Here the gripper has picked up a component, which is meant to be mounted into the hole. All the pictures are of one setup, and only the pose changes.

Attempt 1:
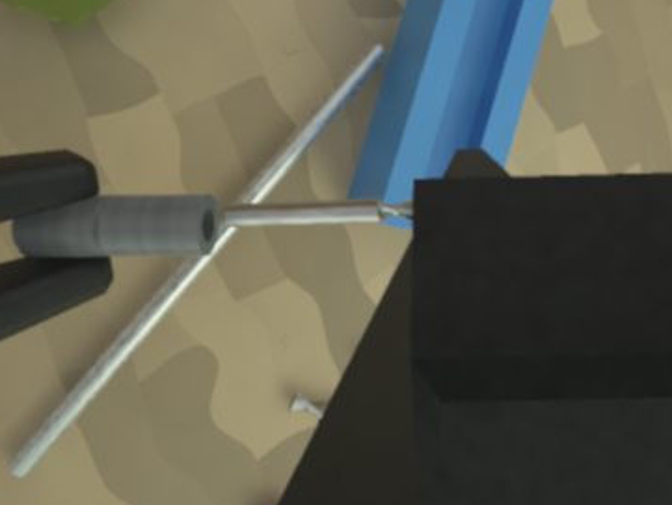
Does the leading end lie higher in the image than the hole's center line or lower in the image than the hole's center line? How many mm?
Higher, 1.5 mm
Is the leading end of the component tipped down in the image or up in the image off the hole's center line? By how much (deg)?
Down, 1°
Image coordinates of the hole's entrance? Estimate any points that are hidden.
[208, 224]
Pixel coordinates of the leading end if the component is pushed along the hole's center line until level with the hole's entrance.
[212, 215]

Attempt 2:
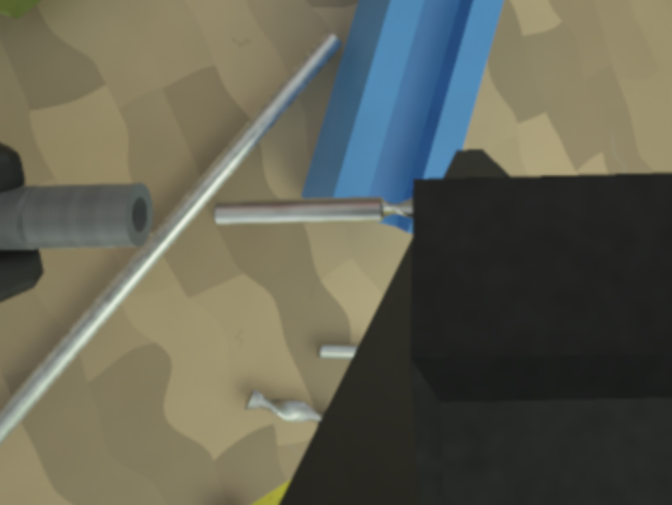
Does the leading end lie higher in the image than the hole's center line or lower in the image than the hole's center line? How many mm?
0.0 mm
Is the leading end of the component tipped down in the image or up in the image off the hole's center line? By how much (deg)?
0°
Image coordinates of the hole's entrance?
[140, 214]
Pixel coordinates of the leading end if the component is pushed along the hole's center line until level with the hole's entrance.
[140, 214]

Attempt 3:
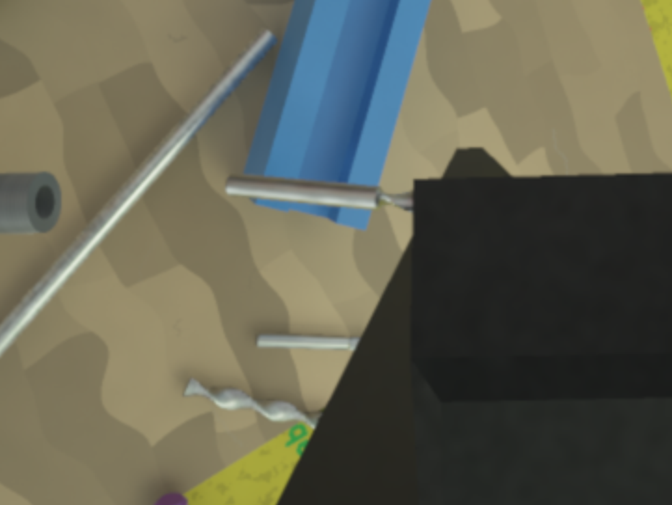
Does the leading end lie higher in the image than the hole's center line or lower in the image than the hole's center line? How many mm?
Higher, 2.1 mm
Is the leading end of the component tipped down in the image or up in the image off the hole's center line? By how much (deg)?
Up, 7°
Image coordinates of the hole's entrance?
[45, 202]
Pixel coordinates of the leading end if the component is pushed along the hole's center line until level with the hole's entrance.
[56, 188]

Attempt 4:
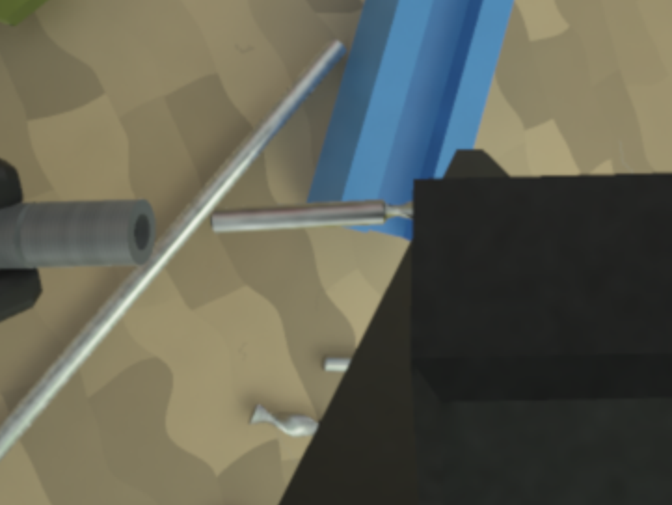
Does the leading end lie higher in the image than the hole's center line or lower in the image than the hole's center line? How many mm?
Higher, 1.3 mm
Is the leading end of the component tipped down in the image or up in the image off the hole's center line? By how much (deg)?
Down, 2°
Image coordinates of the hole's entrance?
[142, 231]
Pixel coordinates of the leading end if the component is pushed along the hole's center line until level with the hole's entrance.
[143, 222]

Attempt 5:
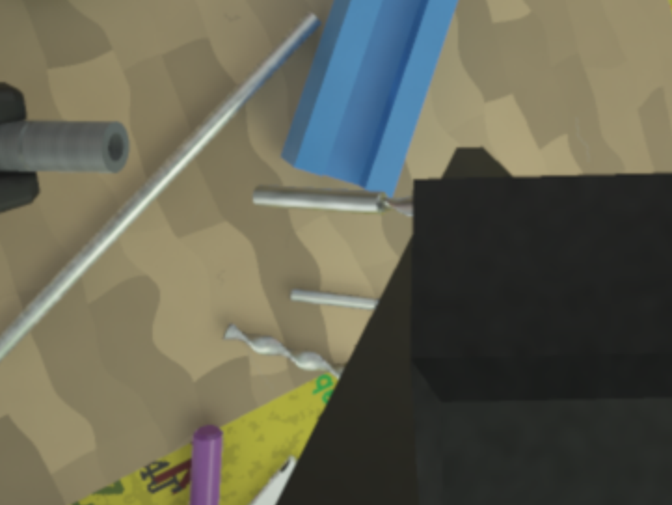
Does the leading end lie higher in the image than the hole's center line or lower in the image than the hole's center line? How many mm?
Lower, 8.1 mm
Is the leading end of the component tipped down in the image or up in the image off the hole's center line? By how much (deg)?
Up, 1°
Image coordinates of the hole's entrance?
[116, 147]
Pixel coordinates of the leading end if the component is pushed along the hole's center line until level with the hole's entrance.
[102, 191]

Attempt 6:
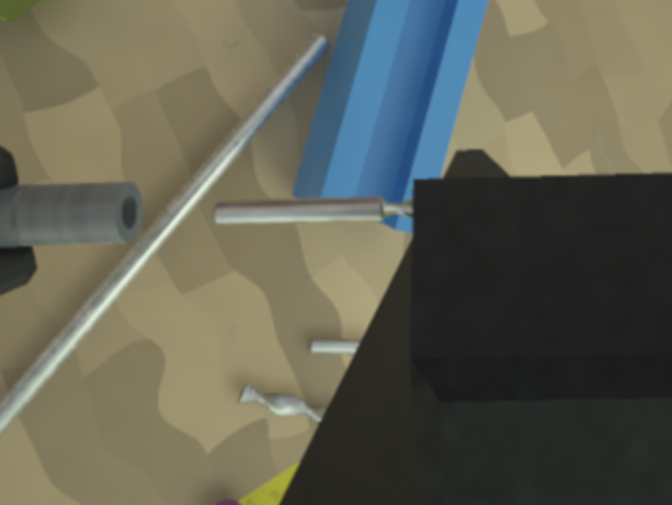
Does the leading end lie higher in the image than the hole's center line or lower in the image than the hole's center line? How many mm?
Lower, 0.5 mm
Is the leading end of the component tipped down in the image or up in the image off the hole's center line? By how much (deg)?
0°
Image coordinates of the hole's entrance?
[129, 212]
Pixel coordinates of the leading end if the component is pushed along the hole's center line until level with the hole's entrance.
[119, 215]

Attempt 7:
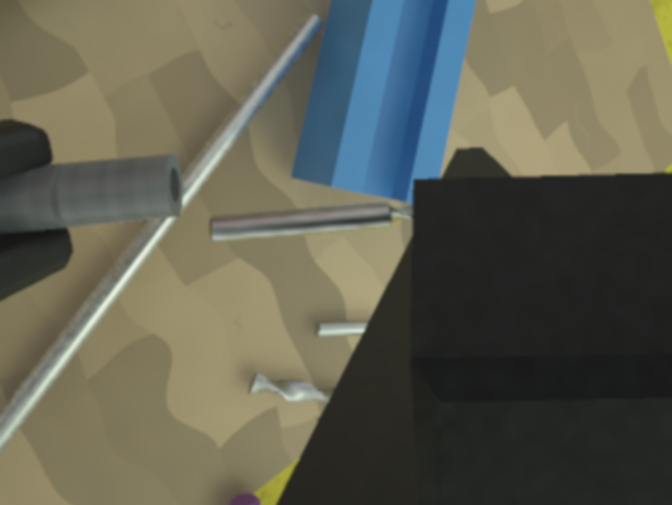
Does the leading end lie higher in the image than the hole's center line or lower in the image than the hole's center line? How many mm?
Lower, 6.9 mm
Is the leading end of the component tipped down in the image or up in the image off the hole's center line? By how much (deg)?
Up, 1°
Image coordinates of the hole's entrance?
[175, 185]
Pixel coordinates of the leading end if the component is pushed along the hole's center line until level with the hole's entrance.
[162, 233]

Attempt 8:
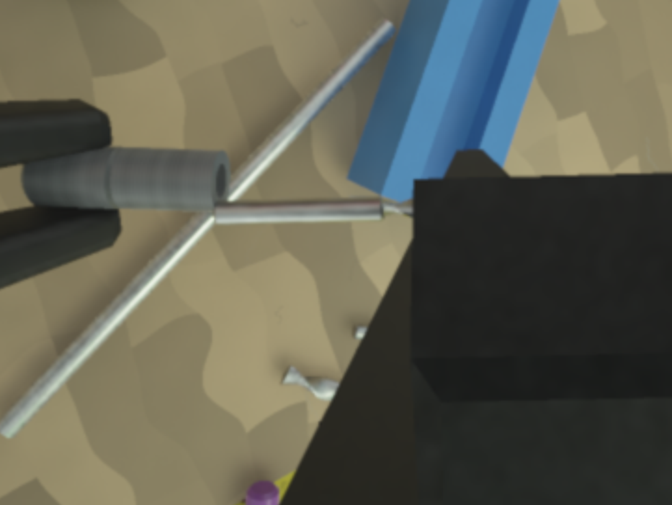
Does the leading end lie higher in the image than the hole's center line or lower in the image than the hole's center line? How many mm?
Lower, 4.9 mm
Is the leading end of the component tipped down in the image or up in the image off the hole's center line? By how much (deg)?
Down, 3°
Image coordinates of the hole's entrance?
[221, 181]
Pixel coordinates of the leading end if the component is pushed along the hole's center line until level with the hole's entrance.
[214, 212]
